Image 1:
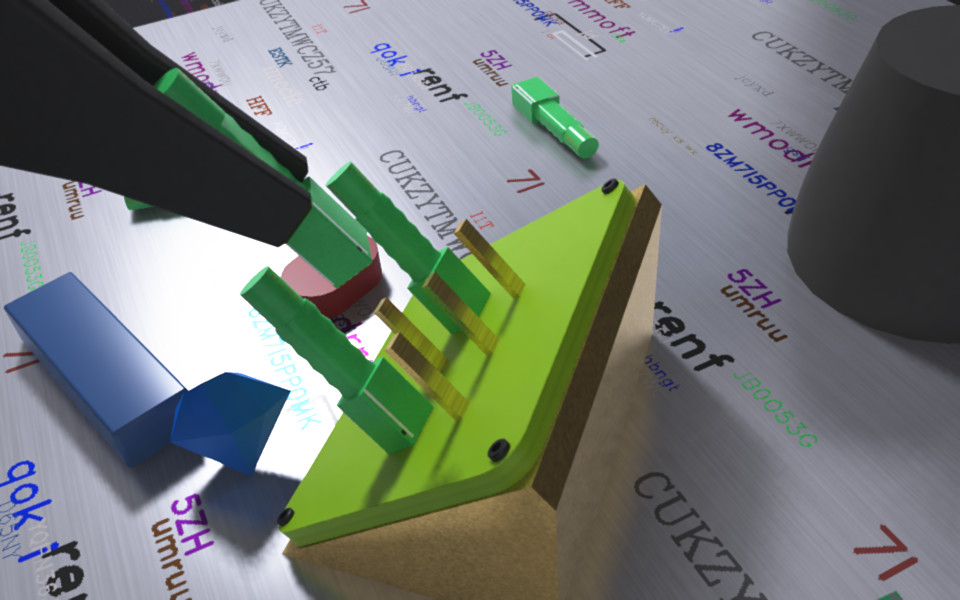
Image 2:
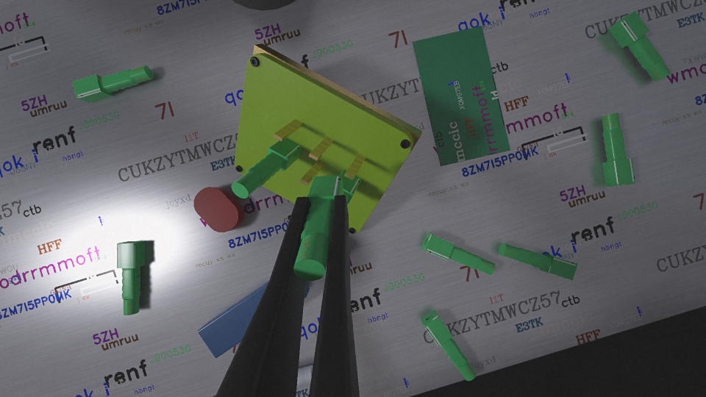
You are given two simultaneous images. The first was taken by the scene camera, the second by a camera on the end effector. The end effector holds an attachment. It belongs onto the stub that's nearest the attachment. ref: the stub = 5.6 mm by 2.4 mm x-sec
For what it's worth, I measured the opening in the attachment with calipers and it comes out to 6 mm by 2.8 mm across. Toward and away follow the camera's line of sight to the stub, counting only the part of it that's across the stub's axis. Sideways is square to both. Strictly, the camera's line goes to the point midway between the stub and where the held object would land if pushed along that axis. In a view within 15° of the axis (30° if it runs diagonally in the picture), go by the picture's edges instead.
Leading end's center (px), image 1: (351, 259)
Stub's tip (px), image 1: (392, 341)
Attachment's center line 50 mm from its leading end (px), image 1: (191, 113)
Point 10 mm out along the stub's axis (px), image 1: (363, 313)
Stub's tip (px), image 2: (348, 176)
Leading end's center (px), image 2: (328, 185)
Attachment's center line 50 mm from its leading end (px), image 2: (313, 253)
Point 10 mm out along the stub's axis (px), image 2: (343, 185)
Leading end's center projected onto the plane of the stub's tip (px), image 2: (342, 166)
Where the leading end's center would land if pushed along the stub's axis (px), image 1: (412, 320)
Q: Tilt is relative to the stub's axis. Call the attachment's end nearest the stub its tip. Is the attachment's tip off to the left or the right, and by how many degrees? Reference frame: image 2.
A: The left, 11.4°
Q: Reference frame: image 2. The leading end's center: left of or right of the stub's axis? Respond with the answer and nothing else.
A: Left
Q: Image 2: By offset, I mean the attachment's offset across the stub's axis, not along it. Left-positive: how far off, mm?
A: 6 mm
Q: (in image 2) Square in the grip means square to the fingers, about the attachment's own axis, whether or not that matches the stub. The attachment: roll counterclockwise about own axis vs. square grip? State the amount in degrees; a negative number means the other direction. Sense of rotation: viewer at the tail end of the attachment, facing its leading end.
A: 0.0
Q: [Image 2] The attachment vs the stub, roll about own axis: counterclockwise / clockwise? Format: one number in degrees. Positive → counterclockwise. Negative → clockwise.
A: +28.1
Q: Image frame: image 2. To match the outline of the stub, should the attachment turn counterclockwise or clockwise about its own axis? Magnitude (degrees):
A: Clockwise, 28.1°
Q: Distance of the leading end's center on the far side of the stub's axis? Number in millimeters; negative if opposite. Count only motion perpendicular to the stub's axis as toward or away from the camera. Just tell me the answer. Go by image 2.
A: -3
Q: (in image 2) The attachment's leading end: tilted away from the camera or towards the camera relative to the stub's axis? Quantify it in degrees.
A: Away, 11.3°
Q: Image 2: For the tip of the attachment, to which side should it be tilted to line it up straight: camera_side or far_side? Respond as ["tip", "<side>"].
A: ["tip", "camera_side"]
